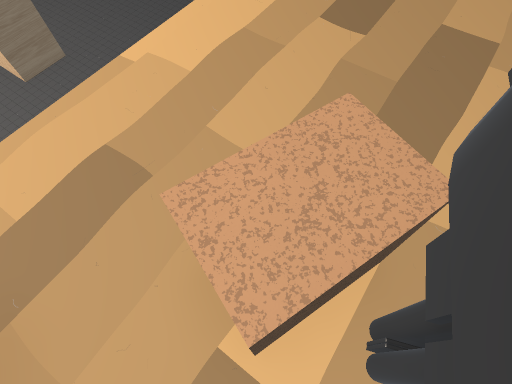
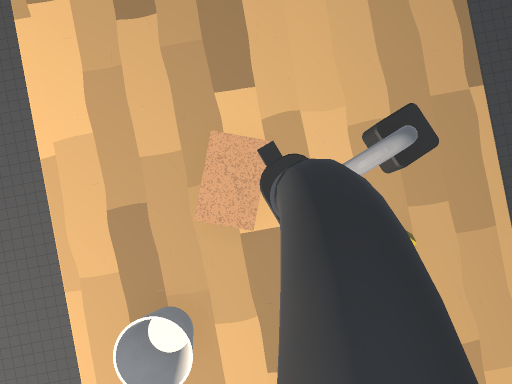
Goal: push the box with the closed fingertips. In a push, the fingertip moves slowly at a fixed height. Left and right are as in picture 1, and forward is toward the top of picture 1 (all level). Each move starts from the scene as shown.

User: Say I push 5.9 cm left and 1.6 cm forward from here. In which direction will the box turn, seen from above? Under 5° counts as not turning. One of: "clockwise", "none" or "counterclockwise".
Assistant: clockwise

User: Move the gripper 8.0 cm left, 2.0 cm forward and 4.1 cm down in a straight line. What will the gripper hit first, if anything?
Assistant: The box

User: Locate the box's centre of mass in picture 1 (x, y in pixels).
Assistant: [297, 236]

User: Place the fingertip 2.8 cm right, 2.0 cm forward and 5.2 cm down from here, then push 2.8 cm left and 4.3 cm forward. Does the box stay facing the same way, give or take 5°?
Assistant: No

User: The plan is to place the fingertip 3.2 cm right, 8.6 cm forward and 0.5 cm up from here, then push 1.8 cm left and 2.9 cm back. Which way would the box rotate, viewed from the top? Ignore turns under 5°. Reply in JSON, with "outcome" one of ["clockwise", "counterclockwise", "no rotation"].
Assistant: {"outcome": "clockwise"}

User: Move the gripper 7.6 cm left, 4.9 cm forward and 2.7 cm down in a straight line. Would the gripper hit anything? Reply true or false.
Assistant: true

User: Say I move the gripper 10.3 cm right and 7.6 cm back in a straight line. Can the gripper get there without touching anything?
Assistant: Yes.

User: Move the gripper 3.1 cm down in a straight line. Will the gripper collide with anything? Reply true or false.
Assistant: false

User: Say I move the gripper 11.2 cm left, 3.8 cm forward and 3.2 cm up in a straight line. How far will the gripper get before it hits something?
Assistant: About 2.4 cm
